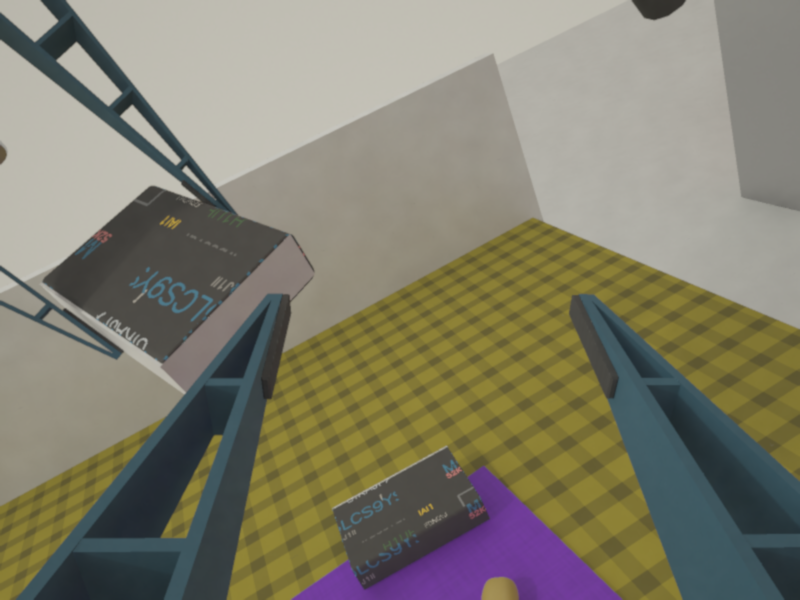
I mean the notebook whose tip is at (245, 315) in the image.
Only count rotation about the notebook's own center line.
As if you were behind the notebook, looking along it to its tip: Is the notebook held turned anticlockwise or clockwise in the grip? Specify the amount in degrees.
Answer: 6 deg anticlockwise
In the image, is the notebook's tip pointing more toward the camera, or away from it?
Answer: Toward
